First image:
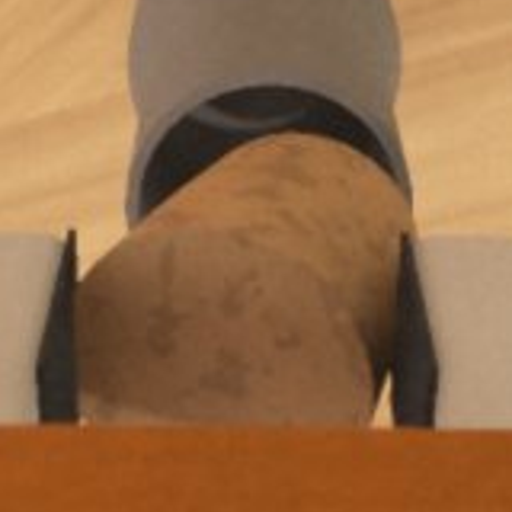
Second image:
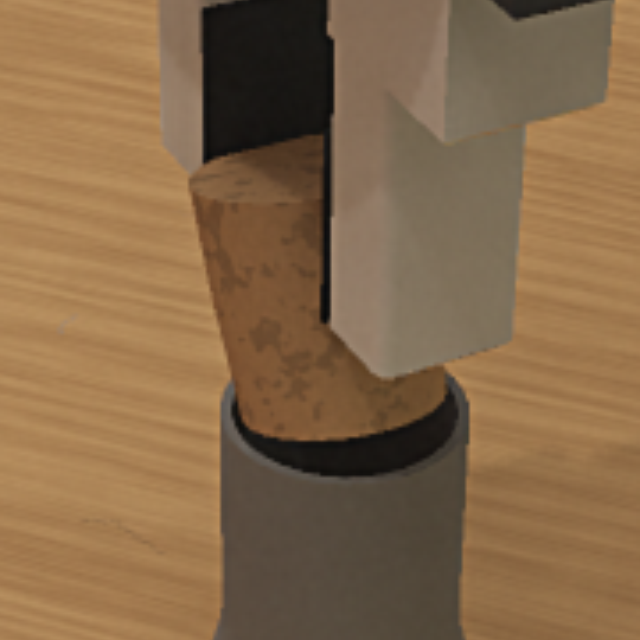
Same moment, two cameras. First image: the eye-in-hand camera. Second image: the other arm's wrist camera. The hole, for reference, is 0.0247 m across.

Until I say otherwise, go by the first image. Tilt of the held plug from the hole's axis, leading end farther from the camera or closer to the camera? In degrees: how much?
2° farther
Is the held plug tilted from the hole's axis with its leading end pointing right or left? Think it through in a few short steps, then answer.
Leading end at x=303, y=245
20 mm back along its center line: x=236, y=343
If it were straight, that would be at x=311, y=350
The difference has a component of 74.6 px left
At about 12.19 px/mm, that's 74.6 / 12.19 = 6.1 mm
Its back end leans asin(6.1 / 20) = 18° that way, so its leading end points right
So: right
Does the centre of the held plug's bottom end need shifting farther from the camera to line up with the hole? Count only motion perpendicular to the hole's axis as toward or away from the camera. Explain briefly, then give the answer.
The first image: leading end at x=303, y=245, hole at x=268, y=210
The second image: leading end at x=343, y=403, hole at x=345, y=409
Let g be the gap along the axis, d the offset away from the first image's camera, and s the offset to the right in the first image
s ≈ 3.1 mm
In the first image it looks 3.4 mm out along the axis: 0.41 g + 0.91 d - 0.02 s = 3.4
In the second image it looks 0.6 mm out along the axis: 0.81 g - 0.32 d - 0.49 s = 0.6
Solving: g = 3.5 mm, d = 2.2 mm
So: no
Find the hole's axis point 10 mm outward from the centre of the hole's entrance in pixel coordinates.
x=270, y=256
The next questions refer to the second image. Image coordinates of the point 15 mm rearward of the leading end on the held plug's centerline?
x=326, y=269
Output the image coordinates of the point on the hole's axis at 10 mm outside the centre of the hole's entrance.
x=346, y=332
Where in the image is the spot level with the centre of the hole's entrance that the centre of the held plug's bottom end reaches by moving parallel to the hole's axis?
x=342, y=429
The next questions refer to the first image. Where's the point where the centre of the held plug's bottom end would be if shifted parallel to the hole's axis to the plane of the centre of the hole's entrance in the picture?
x=302, y=229
